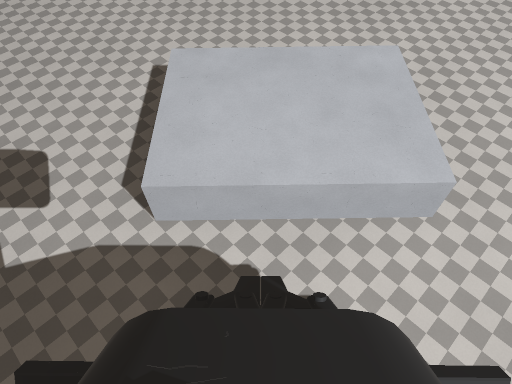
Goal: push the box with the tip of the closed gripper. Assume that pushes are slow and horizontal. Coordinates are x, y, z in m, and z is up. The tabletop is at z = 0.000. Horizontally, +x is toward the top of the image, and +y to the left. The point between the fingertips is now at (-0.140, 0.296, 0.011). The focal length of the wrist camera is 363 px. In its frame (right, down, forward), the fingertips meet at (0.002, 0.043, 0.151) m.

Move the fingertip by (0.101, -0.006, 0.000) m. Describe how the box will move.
It slides, and turns clockwise by about 10° (seen from above).

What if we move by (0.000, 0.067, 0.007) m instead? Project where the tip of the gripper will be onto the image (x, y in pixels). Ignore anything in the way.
(93, 290)

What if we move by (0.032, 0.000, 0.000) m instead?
(260, 229)

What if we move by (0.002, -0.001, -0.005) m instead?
(262, 297)

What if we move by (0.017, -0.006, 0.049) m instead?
(278, 192)
